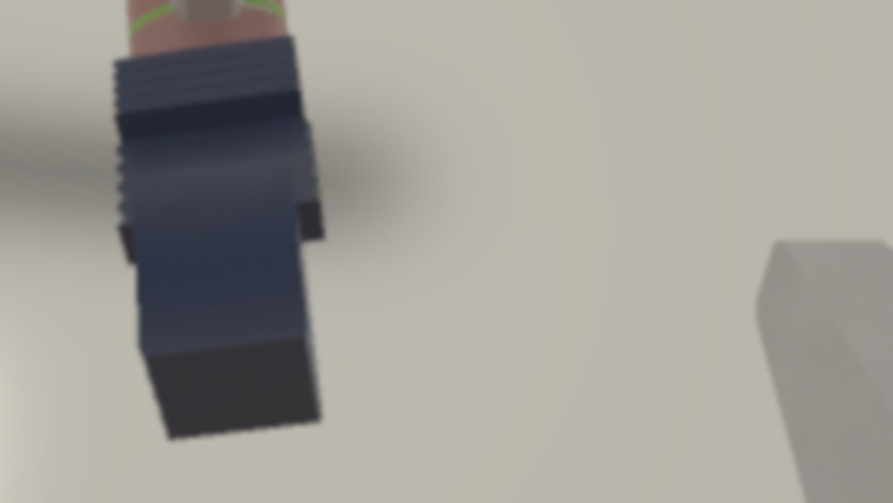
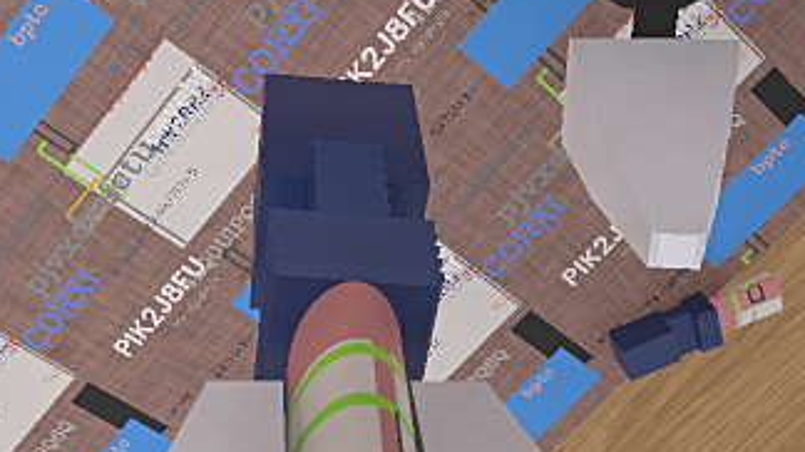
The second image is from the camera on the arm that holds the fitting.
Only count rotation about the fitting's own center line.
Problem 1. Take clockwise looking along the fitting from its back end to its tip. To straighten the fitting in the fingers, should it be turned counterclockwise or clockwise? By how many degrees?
5° counterclockwise
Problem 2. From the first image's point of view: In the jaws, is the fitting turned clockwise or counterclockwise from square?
Counterclockwise
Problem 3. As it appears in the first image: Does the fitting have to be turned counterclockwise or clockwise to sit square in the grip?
Clockwise
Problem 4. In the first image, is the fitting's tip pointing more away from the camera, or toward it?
Toward
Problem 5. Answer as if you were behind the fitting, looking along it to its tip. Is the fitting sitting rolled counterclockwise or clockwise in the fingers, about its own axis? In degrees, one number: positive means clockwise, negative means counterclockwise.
5
